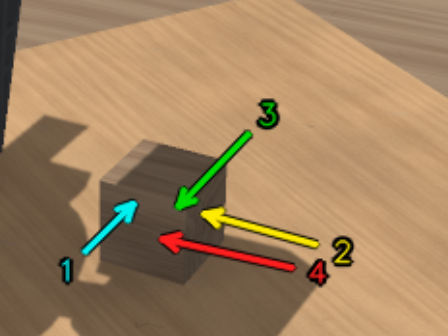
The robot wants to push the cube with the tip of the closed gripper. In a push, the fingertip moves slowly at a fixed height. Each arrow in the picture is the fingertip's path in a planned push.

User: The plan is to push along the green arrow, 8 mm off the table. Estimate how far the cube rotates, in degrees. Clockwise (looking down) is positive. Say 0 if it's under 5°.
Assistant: 0
